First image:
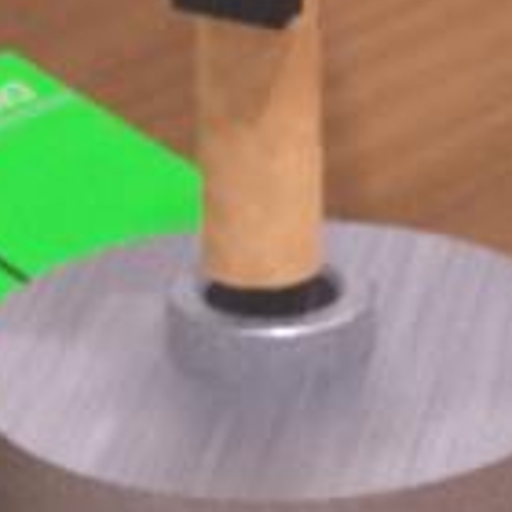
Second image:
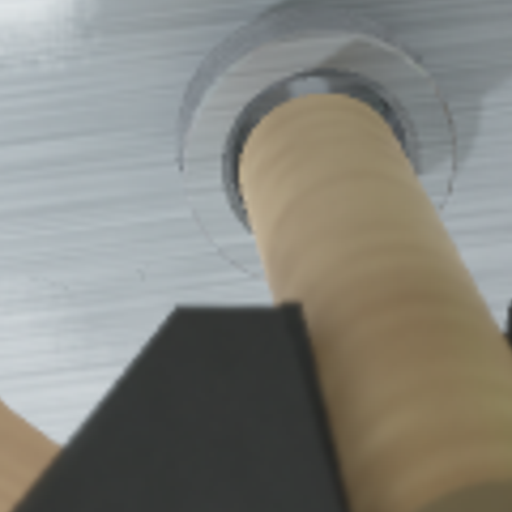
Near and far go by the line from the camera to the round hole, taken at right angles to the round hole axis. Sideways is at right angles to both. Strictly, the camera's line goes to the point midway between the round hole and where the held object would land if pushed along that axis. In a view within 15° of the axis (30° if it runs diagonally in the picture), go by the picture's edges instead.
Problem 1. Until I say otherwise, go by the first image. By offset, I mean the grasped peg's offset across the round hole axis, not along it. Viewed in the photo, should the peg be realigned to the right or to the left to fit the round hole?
Right

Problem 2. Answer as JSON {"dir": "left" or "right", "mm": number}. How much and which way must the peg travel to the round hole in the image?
{"dir": "right", "mm": 0.8}
